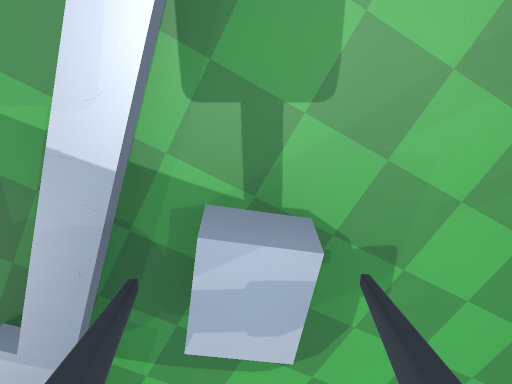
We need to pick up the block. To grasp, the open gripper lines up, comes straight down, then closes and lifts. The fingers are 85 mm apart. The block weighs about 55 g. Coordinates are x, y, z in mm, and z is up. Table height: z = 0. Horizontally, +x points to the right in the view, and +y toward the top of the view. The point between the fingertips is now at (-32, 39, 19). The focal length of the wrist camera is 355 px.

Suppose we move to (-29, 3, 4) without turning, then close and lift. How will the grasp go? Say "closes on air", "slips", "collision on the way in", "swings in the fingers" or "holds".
slips
